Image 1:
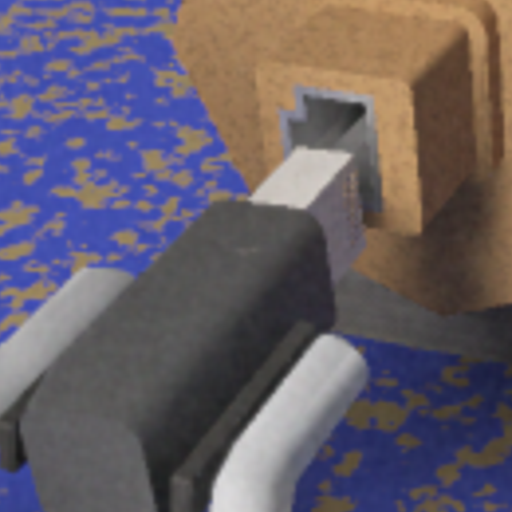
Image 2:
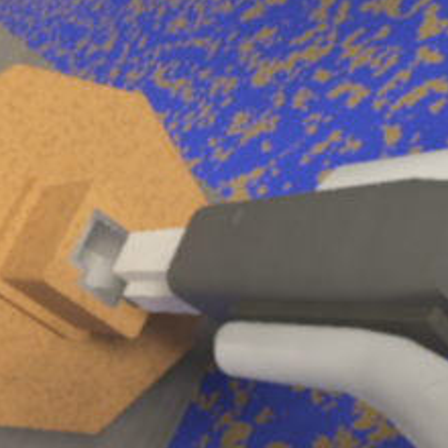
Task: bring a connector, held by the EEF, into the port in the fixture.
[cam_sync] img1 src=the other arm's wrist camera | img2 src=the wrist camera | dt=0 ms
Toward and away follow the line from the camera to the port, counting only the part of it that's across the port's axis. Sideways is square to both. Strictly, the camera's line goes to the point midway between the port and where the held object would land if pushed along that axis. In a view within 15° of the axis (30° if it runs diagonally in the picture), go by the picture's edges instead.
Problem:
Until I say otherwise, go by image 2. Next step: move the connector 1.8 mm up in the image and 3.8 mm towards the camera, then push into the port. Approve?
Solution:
No. Swing the connector's back end 2.1° down in the image, pivoting on its tip. Then make that move, and slide it straight in.

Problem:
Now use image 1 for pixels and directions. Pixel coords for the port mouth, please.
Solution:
(339, 149)

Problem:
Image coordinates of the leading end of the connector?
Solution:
(333, 196)

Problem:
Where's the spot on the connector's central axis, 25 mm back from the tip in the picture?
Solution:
(229, 315)

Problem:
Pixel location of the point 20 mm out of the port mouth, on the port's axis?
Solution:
(252, 238)

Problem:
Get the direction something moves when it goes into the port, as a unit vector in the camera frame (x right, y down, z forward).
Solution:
[0.28, -0.52, 0.81]

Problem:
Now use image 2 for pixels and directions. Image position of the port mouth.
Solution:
(116, 258)

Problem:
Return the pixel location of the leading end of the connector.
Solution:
(149, 271)

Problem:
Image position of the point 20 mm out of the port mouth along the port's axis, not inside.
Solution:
(202, 259)

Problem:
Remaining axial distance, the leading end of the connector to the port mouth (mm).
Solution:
3.2 mm

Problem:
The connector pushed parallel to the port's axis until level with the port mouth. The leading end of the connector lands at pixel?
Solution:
(137, 270)

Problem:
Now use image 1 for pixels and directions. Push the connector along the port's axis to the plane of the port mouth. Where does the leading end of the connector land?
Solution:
(345, 183)

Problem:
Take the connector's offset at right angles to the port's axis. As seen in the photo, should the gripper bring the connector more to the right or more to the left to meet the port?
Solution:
It should bring it more to the left.

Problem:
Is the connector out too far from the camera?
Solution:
Yes

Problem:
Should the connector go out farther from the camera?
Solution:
No
